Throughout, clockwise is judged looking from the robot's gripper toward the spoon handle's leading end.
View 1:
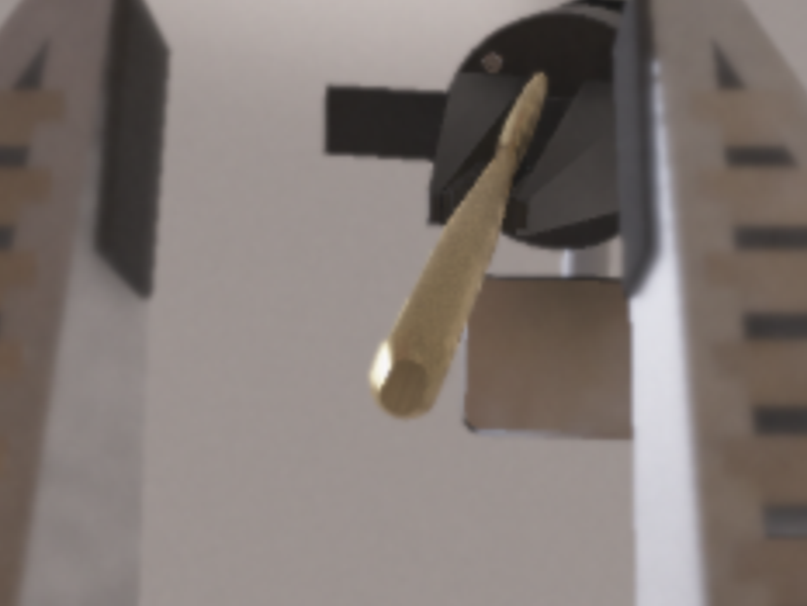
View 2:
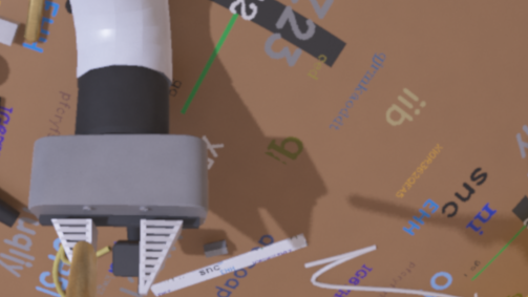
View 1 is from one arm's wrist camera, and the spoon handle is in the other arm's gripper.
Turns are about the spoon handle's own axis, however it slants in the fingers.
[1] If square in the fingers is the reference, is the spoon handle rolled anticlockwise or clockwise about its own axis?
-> anticlockwise

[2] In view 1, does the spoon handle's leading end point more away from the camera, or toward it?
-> toward
